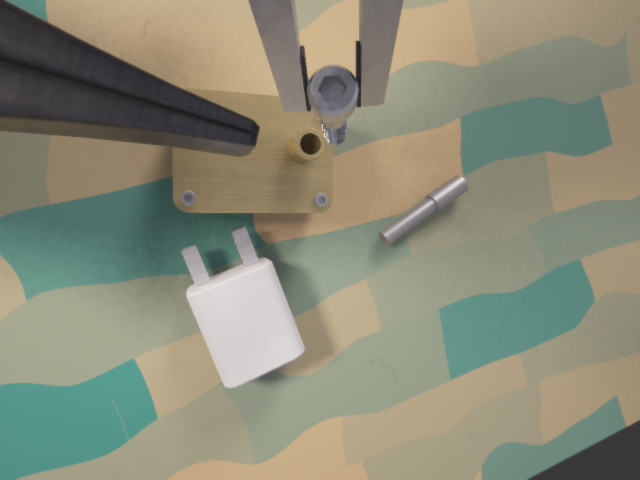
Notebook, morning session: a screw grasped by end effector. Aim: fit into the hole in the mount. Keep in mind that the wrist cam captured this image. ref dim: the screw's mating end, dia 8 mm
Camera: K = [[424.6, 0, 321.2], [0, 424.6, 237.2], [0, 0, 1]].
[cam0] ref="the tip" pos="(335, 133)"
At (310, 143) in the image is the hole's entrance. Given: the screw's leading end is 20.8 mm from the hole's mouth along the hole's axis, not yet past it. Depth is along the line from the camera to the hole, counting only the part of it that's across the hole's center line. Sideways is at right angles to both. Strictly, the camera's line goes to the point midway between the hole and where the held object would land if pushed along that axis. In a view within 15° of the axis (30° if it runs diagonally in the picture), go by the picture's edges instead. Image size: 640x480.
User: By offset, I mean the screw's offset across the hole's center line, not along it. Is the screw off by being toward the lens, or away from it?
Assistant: Away from the lens, 2.6 mm.
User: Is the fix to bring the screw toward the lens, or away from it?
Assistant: Toward the lens, 2.6 mm.
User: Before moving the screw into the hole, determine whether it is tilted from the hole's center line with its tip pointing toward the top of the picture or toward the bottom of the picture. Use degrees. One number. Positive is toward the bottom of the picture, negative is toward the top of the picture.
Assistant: 14
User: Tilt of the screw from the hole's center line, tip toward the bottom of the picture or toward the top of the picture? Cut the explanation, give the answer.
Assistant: down
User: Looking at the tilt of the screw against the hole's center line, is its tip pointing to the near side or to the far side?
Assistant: far side
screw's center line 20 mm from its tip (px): (334, 115)
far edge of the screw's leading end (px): (345, 127)
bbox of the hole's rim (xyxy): [300, 133, 320, 154]
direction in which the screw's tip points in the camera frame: [0.05, 0.02, 1.00]
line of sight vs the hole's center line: 18°
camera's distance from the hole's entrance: 16.6 cm
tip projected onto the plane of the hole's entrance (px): (317, 143)
